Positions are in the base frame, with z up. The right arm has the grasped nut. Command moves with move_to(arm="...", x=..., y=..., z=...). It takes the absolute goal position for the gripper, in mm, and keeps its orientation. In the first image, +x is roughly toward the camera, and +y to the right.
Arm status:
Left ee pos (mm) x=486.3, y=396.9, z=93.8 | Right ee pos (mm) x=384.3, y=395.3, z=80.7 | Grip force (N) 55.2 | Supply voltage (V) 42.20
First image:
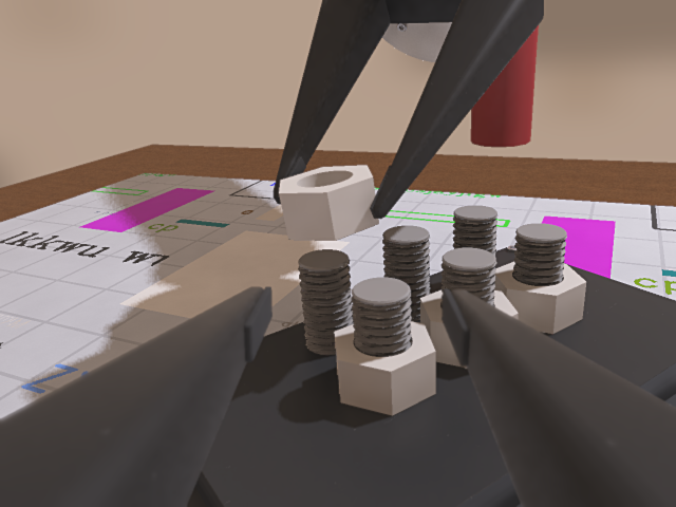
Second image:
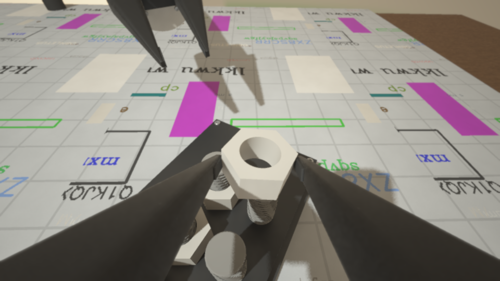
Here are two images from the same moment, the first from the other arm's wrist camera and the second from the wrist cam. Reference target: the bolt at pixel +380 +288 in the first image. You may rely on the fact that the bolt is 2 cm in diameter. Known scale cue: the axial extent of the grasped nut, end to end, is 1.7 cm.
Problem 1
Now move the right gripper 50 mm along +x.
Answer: move_to(arm="right", x=434.3, y=395.3, z=80.7)

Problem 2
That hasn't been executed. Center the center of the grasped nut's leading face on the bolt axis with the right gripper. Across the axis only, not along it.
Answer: move_to(arm="right", x=412.1, y=408.4, z=80.7)
